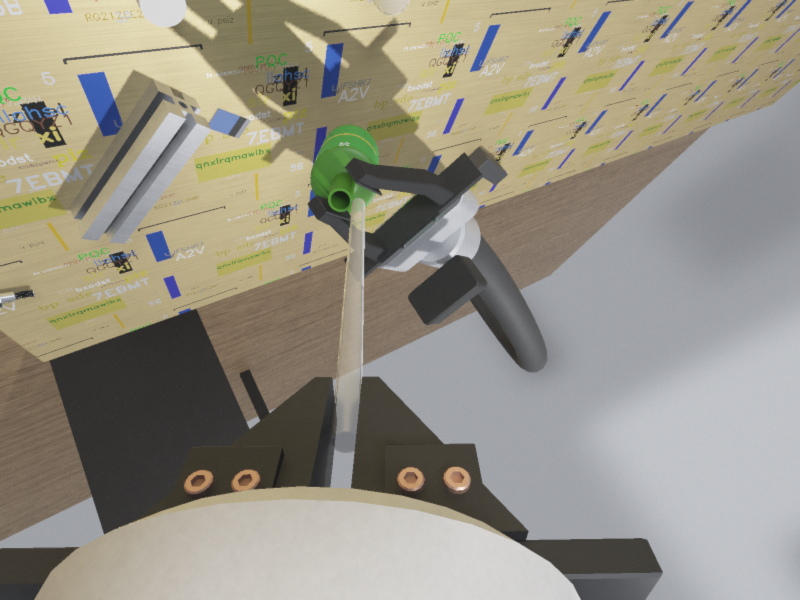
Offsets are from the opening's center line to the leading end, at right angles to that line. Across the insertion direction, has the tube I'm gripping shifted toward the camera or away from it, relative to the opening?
It has shifted toward the camera.
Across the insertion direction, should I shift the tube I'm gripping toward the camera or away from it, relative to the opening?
I should shift it away from the camera.
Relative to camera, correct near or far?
Far
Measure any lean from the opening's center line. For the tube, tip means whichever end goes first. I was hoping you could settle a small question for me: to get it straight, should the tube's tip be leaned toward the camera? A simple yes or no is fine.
Yes
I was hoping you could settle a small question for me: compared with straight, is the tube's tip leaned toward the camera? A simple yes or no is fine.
No
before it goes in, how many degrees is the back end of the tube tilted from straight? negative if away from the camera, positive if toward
+2°
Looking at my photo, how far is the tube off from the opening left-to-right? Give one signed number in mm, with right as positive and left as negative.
+10.4 mm
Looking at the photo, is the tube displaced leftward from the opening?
No
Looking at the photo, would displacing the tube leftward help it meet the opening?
Yes
